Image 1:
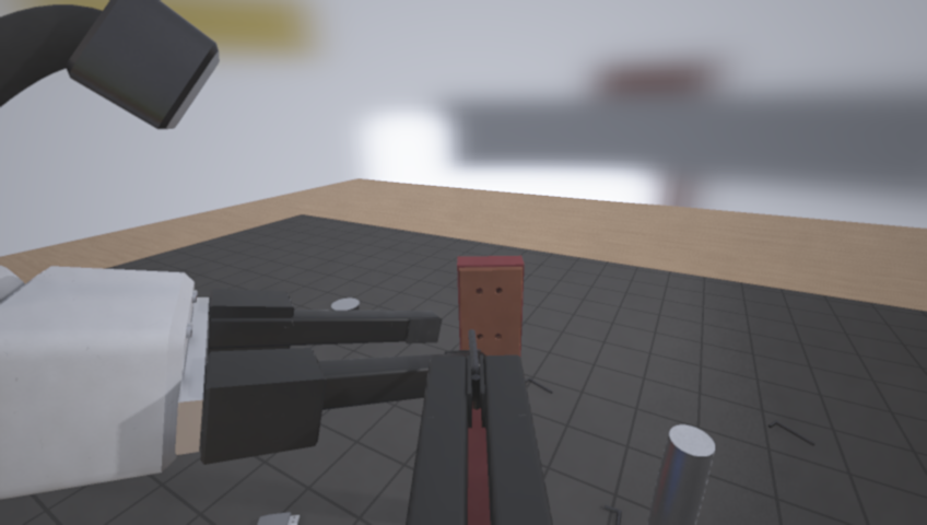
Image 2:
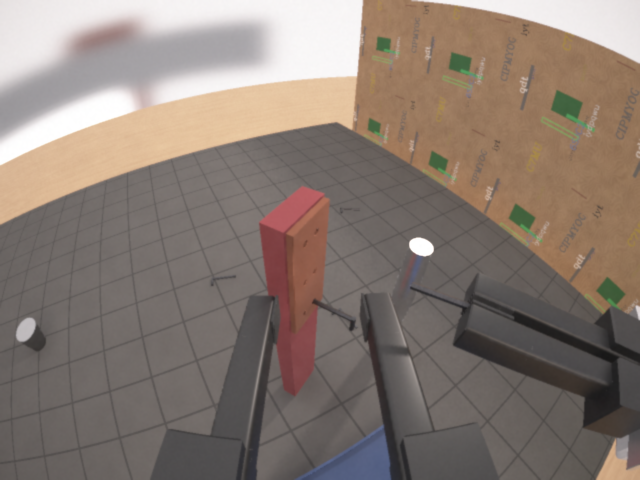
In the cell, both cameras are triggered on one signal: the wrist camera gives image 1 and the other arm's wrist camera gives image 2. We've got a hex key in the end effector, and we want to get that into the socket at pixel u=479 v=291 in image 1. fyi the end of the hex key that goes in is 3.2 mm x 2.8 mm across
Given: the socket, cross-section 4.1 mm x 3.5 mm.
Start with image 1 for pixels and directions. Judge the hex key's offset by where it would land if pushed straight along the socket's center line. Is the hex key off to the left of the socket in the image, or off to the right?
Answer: It's off to the left.
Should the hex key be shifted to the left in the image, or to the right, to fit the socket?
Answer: It should be shifted to the right.
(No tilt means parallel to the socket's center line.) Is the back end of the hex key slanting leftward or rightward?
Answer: It slants rightward.
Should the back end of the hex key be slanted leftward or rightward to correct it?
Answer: It should be slanted leftward.
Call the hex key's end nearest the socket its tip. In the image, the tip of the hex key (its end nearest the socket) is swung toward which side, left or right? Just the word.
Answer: left
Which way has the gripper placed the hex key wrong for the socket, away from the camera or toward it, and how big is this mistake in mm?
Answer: Toward the camera, 6 mm.
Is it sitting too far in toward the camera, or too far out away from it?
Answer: Too far in toward the camera
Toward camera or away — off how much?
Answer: 6 mm toward the camera.
